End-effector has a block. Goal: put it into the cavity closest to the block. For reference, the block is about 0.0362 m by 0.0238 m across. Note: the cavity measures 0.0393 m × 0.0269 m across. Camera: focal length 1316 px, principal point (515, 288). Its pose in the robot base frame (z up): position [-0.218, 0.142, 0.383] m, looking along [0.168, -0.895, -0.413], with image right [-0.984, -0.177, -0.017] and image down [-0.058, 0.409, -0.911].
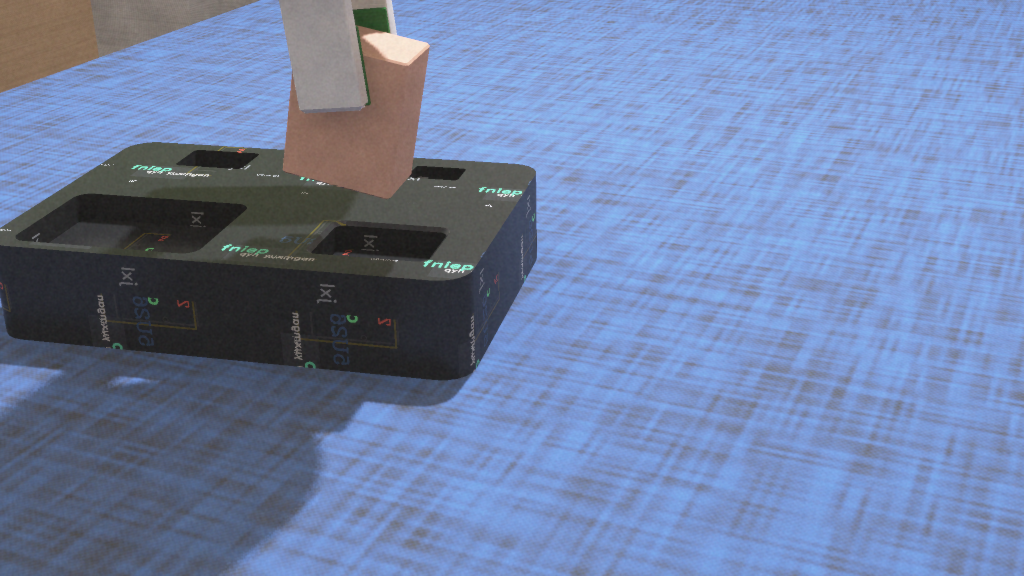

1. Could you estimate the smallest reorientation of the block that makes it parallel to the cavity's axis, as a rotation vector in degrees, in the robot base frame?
[2, 11, 0]
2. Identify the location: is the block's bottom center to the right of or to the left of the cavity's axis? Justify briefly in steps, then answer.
Bottom at (347, 173), cavity at (379, 240)
Gap along the axis ≈ 22.4 mm
Pushed straight in, it lands at (352, 237)
Its miss has a component of 26.6 px to the left
Scale that way ≈ 3.06 px/mm
Offset = 26.6 / 3.06 = 8.7 mm
Answer: Left
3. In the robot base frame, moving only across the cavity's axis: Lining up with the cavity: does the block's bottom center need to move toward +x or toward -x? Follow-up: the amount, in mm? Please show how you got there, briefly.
Move to the right ≈ 8.7 mm, along [-0.95, -0.30, 0.00]
Move further from the camera ≈ -3.6 mm, along [0.30, -0.95, 0.00]
x: 8.7 × -0.95 + -3.6 × 0.3 = -9.3 mm
Answer: -x, 9.3 mm
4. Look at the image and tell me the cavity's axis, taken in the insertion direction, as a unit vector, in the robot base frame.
[0.00, 0.00, -1.00]
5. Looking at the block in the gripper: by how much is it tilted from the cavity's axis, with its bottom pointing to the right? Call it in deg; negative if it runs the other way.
-10
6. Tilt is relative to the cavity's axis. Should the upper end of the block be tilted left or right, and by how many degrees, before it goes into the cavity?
Left, 10 degrees
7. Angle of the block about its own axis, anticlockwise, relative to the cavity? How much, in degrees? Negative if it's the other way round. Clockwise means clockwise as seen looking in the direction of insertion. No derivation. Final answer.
0
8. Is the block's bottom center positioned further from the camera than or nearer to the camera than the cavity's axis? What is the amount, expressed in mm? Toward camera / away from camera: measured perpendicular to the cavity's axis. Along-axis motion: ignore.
Further, 3.6 mm
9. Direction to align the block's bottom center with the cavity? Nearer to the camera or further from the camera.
Nearer
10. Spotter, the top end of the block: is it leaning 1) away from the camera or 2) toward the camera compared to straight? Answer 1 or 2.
2
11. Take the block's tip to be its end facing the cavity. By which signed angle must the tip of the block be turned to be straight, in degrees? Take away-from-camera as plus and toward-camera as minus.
-6°
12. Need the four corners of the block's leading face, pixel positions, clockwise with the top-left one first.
(283, 172), (310, 148), (409, 174), (387, 199)
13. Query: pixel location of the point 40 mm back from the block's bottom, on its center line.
(362, 55)
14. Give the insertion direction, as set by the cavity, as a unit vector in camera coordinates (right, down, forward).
[0.02, 0.91, 0.41]
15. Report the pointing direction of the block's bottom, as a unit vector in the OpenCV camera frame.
[-0.17, 0.87, 0.47]
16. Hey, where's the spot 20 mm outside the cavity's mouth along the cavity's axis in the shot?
(375, 182)
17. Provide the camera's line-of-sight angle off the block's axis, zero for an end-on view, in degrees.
66°
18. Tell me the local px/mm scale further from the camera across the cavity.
1.1
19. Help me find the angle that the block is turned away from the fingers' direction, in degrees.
18°
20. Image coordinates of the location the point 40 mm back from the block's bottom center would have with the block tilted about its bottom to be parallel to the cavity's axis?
(338, 51)
